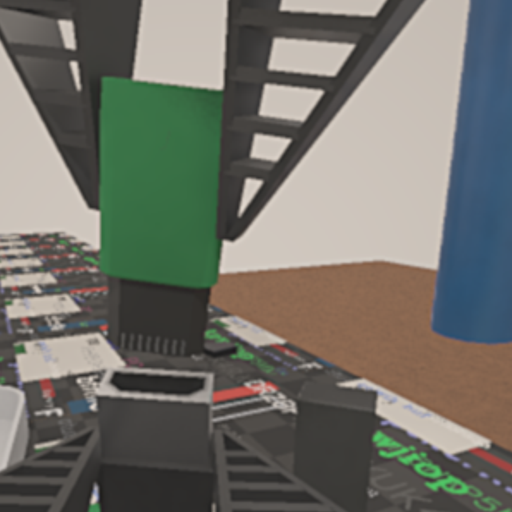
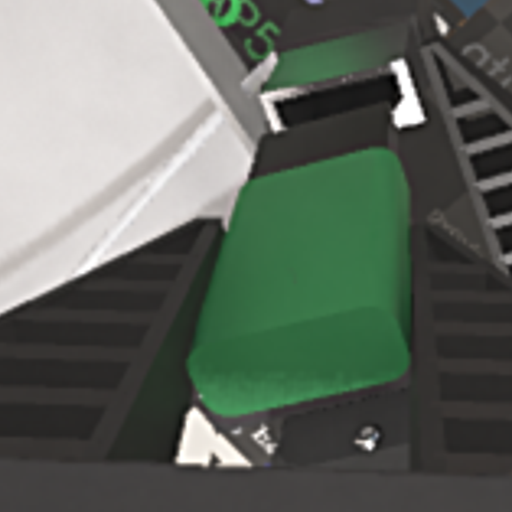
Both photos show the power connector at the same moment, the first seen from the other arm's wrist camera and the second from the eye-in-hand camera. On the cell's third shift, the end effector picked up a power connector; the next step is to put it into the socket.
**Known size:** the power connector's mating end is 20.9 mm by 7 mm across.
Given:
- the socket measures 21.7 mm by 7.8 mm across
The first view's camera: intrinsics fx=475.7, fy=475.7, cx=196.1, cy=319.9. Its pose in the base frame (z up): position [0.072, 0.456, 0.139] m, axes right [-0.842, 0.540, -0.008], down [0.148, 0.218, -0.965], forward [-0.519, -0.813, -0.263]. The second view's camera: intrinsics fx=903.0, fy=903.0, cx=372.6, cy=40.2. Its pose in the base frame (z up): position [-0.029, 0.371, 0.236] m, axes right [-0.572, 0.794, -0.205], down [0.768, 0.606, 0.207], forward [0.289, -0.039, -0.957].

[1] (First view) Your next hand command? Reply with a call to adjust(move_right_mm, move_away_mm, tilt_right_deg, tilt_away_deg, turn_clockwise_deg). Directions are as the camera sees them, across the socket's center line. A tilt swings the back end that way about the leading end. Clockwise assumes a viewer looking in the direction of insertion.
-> adjust(0.0, 0.1, -5, 1, 0)
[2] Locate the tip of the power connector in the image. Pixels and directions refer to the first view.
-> [155, 345]
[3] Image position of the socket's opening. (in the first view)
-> [156, 383]
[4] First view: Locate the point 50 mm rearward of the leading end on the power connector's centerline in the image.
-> [173, 88]
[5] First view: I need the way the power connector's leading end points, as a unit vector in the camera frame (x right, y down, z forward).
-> [-0.10, 0.88, 0.46]
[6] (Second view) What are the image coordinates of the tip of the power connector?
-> [331, 137]
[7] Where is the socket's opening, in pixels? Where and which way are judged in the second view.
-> [340, 107]
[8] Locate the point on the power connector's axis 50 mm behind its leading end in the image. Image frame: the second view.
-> [298, 359]
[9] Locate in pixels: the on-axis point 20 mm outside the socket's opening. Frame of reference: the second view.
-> [320, 169]
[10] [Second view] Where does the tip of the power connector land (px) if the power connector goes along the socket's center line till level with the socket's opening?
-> [340, 107]
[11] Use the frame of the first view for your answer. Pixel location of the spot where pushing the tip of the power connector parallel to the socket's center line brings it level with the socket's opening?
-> [156, 384]
